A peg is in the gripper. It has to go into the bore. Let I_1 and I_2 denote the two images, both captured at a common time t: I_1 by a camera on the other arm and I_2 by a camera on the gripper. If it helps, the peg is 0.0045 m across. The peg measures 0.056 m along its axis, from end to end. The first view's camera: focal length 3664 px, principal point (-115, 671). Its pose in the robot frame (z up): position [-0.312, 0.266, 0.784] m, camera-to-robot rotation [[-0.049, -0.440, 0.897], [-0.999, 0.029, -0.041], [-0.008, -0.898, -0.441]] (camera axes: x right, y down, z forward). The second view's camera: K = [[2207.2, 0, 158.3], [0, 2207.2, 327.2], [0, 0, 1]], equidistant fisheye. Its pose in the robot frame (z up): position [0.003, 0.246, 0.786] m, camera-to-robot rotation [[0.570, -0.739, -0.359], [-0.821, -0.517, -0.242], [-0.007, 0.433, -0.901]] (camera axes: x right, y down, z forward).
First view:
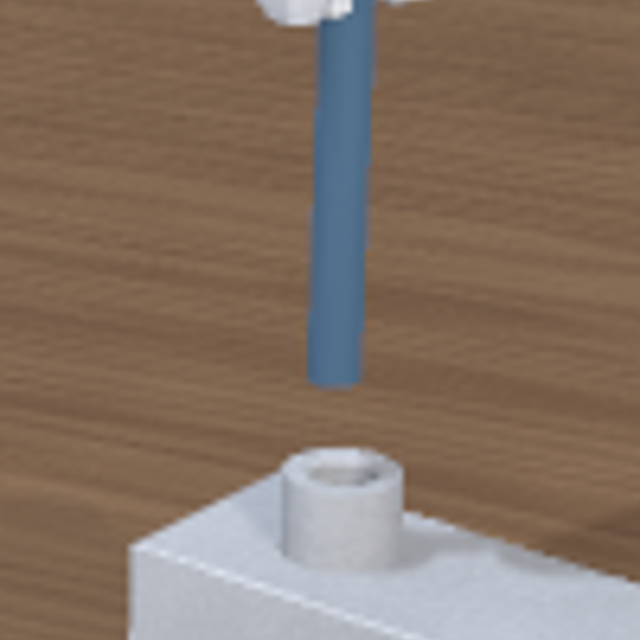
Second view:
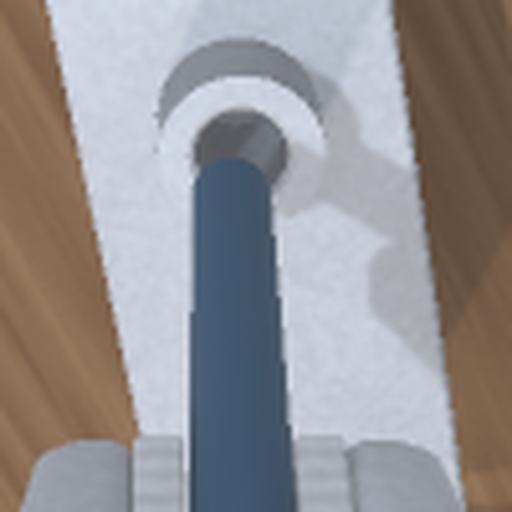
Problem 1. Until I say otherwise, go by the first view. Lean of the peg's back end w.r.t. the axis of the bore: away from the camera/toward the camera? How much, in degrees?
0°
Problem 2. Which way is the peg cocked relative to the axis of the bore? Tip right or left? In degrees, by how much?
Right, 1°
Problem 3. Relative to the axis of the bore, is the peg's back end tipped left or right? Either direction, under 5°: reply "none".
none
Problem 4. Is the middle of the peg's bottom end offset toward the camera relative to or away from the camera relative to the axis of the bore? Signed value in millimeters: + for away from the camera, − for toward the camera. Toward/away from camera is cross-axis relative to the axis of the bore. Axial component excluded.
0
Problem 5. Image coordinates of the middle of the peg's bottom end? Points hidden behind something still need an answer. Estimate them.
(334, 377)
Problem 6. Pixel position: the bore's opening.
(343, 471)
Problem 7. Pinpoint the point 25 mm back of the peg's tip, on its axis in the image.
(344, 83)
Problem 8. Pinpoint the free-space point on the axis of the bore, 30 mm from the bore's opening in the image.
(361, 123)
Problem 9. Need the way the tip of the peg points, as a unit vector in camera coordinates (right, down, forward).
[0.02, 0.90, 0.44]
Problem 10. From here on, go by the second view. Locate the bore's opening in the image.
(241, 155)
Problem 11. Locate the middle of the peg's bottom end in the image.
(231, 194)
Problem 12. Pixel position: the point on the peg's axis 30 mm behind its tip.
(241, 450)
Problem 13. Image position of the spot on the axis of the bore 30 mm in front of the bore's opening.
(259, 387)
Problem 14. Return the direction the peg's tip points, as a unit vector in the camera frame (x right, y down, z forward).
[0.02, -0.42, 0.91]
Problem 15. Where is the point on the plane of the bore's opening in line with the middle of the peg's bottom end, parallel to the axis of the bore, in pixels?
(228, 142)
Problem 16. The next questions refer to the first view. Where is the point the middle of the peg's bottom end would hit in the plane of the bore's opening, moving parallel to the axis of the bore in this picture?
(329, 470)
